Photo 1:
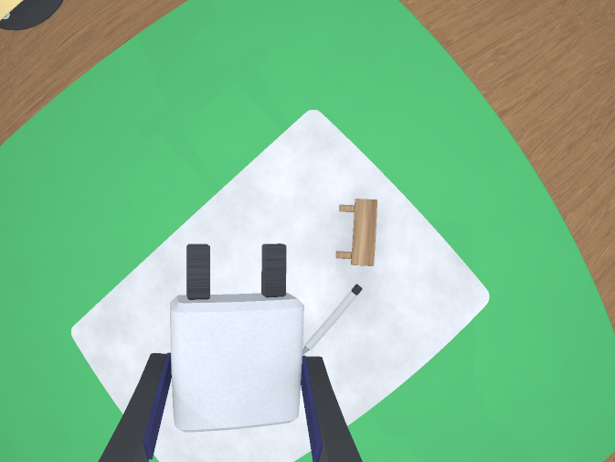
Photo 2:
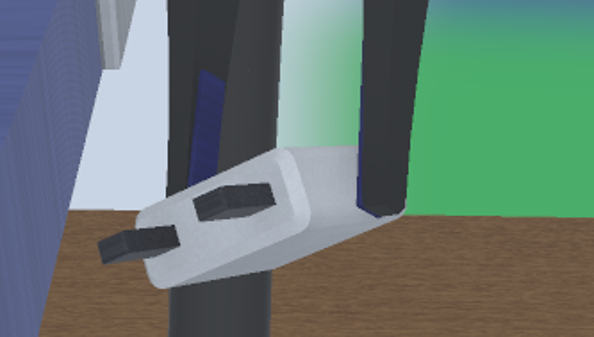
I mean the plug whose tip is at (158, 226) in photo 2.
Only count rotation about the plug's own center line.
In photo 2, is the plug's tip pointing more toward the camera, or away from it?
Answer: Toward

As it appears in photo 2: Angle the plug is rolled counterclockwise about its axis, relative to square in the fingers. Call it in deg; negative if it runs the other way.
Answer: 13

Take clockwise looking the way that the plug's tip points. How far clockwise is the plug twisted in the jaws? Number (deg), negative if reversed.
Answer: 13
